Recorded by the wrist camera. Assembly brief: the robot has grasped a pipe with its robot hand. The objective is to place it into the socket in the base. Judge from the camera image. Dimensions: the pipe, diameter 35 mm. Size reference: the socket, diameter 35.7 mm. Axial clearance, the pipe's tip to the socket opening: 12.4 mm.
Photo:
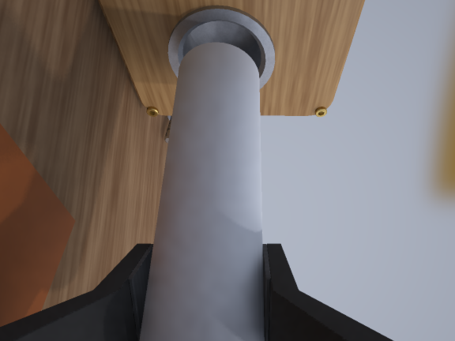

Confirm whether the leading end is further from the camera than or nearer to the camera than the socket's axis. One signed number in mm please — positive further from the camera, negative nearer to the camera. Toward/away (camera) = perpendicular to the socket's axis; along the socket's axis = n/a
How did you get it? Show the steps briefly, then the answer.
Leading end at (219, 79), socket at (222, 61)
Gap along the axis ≈ 12.4 mm
Pushed straight in, it lands at (220, 59)
Its miss has a component of 1.9 px nearer to the camera
Scale that way ≈ 1.86 px/mm
Offset = 1.9 / 1.86 = 1.0 mm
Answer: -1.0

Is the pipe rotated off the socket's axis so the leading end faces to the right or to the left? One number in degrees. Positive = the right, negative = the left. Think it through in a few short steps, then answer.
Leading end at (219, 79)
50 mm back along its center line: (213, 174)
If it were straight, that would be at (213, 178)
The difference has a component of 0.5 px to the left
At about 2.72 px/mm, that's 0.5 / 2.72 = 0.2 mm
Its back end leans asin(0.2 / 50) = 0° that way
Answer: 0

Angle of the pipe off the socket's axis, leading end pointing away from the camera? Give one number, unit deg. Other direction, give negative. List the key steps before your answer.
If it were straight, the pipe would be seen about 43° from end-on
It's seen about 40° from end-on
Its back end leans 43 - 40 = 3° nearer to the camera, so its leading end points further from the camera
Answer: 3

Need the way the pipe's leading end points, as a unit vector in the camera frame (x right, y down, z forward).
[0.00, -0.89, 0.45]

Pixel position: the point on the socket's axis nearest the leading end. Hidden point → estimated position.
(221, 81)
